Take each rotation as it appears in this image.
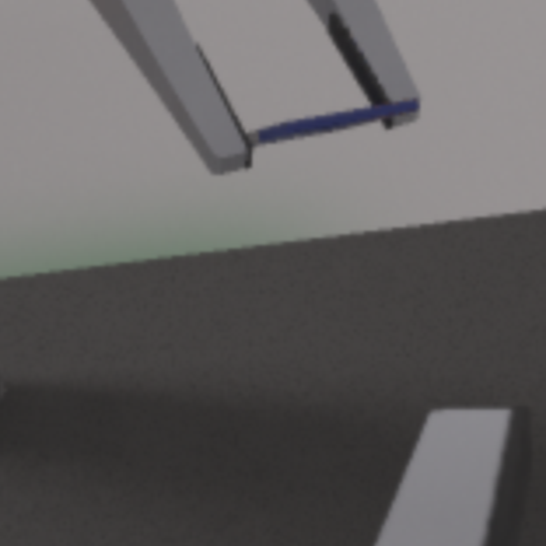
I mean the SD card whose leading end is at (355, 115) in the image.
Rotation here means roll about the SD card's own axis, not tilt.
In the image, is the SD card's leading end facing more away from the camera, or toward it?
toward

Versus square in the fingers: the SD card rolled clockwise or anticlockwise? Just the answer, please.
clockwise

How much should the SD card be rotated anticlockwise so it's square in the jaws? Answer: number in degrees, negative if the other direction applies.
4
